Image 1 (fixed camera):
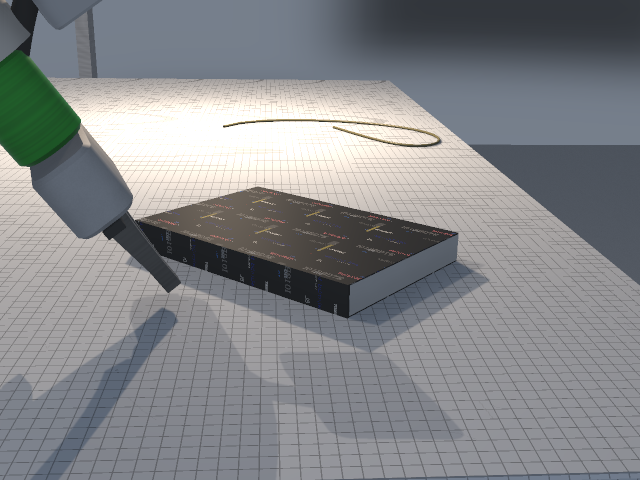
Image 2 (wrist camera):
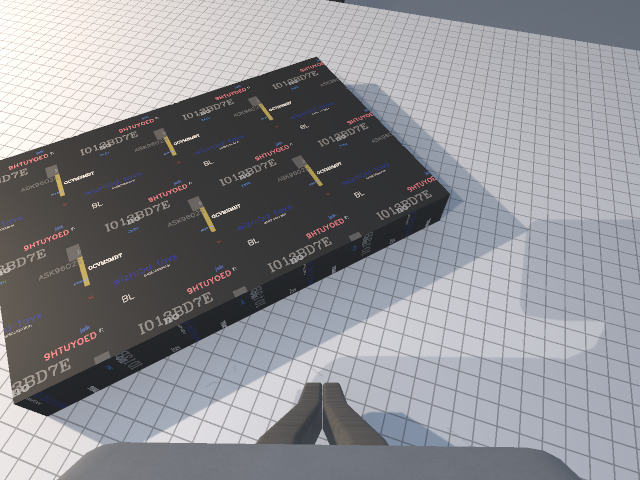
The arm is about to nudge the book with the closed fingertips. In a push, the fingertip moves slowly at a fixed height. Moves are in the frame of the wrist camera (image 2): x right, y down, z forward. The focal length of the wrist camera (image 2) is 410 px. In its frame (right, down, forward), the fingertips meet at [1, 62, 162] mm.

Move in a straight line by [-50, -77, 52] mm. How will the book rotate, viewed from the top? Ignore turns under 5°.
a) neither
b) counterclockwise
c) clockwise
a
